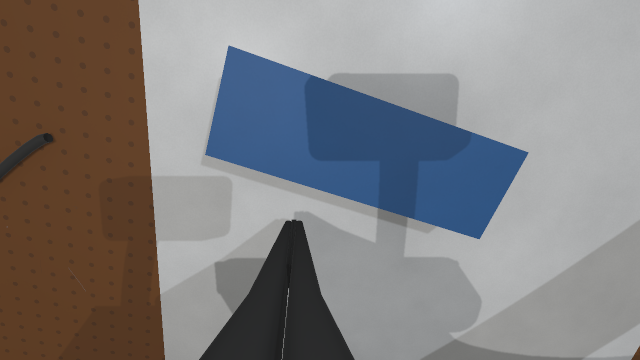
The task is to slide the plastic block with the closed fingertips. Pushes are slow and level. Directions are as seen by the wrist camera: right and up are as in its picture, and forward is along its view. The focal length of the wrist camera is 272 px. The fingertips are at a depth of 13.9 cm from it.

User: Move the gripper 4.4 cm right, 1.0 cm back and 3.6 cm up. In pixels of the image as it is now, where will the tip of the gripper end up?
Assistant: (386, 159)

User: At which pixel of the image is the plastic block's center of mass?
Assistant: (363, 147)

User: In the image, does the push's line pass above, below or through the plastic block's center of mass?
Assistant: Below it

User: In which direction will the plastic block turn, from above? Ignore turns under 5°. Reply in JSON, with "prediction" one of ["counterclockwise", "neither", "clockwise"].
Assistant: {"prediction": "counterclockwise"}

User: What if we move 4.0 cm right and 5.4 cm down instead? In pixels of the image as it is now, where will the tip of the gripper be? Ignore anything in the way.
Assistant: (372, 336)
